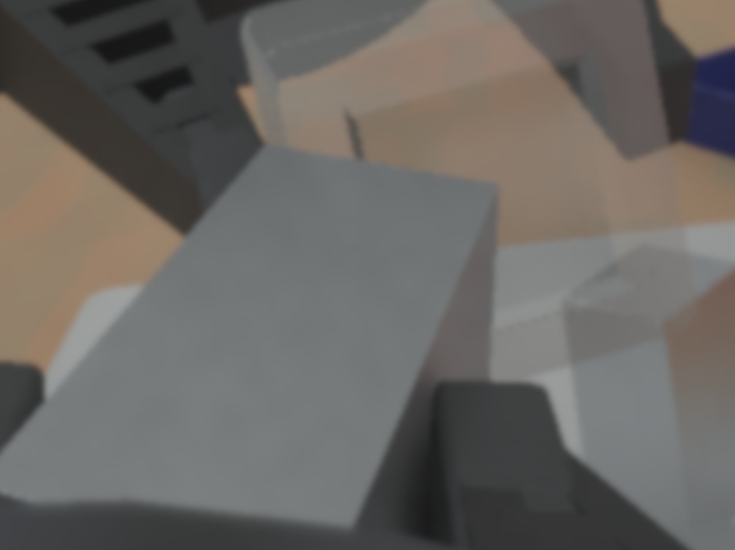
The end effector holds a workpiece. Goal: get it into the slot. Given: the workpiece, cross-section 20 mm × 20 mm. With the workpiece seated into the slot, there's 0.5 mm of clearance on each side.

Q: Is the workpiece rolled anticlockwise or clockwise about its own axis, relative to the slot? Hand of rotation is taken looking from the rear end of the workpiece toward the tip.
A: clockwise
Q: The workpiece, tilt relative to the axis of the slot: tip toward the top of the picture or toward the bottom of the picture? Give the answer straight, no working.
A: up
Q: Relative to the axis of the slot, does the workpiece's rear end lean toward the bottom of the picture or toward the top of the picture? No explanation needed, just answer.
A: down
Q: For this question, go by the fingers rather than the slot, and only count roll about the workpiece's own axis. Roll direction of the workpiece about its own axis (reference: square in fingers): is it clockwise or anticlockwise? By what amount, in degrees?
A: anticlockwise, 1°
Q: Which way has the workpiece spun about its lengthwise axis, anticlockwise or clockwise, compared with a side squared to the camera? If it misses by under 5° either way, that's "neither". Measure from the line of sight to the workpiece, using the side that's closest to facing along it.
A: anticlockwise
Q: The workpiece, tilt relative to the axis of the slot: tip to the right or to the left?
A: right
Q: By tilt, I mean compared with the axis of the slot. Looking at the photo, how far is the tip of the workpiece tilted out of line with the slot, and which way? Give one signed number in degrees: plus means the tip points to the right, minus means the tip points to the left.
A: 29°
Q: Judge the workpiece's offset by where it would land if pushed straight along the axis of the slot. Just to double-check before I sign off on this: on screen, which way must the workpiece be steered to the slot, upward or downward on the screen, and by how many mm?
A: Upward, 2.6 mm
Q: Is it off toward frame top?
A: No
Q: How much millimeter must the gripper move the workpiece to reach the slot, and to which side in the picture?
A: 12.5 mm to the right
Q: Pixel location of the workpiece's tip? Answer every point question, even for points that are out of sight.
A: (376, 271)
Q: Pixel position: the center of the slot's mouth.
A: (495, 207)
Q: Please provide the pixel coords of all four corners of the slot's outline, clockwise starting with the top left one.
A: (360, 128), (584, 67), (624, 281), (408, 345)
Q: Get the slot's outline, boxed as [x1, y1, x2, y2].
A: [360, 67, 624, 345]
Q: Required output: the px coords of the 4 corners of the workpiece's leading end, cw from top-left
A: (266, 143), (499, 183), (488, 402), (265, 351)
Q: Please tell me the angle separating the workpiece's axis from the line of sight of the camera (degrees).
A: 33°
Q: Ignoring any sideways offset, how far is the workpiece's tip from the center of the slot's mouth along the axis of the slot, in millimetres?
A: 6.0 mm
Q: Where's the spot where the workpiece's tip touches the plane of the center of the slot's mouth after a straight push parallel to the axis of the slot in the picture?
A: (360, 242)
